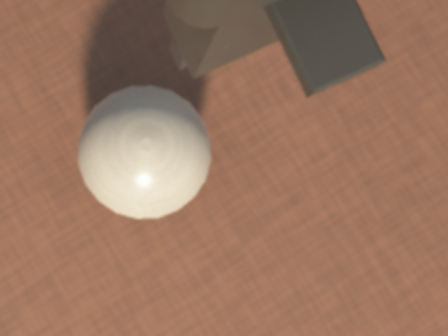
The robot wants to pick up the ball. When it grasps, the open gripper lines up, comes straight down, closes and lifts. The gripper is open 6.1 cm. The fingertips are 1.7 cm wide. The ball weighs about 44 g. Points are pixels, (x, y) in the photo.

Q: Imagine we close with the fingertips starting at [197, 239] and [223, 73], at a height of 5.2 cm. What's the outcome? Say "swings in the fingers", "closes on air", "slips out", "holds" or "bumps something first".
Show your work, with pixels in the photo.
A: Way in: clear.
Between the pads: nothing. They close 0.5 cm short of it.
Answer: closes on air
